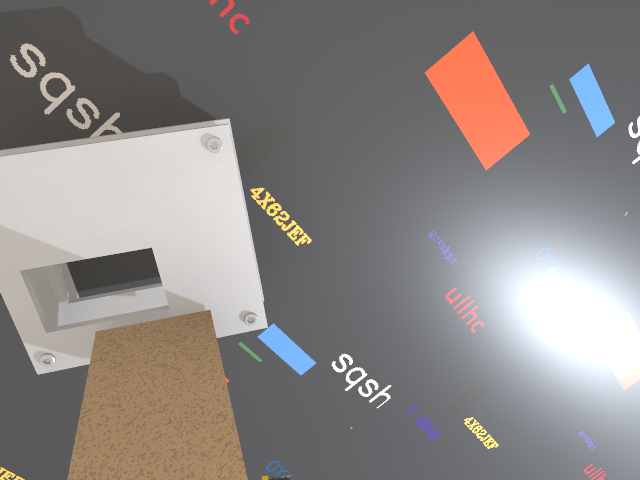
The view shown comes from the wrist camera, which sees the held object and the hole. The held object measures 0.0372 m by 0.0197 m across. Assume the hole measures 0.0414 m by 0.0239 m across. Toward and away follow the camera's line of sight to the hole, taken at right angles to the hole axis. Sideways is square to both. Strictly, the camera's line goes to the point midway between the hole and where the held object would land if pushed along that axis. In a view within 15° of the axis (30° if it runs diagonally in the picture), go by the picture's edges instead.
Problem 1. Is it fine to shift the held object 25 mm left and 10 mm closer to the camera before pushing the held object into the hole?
Not yet. Tilt the held object's back end 10.0° left, pivoting on its leading end. Turn it 5.6° counterclockwise, as seen from its back end. Then make that move, and slide it straight in.

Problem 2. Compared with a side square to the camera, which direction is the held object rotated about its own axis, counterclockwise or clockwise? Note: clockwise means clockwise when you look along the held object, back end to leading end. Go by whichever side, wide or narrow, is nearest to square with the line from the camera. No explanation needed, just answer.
Counterclockwise

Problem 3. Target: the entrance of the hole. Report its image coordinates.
(98, 290)

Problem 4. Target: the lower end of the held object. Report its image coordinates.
(159, 343)

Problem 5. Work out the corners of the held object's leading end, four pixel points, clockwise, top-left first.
(95, 331), (210, 309), (216, 353), (108, 377)

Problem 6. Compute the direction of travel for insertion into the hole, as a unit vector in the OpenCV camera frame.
[-0.18, -0.35, 0.92]

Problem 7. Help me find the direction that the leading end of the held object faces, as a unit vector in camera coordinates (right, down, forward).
[-0.34, -0.40, 0.85]

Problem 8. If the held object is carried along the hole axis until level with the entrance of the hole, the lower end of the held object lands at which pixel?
(161, 337)

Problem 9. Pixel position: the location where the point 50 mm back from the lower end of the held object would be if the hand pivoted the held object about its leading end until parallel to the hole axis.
(127, 458)

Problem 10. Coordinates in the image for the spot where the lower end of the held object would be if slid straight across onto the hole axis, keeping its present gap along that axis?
(94, 296)
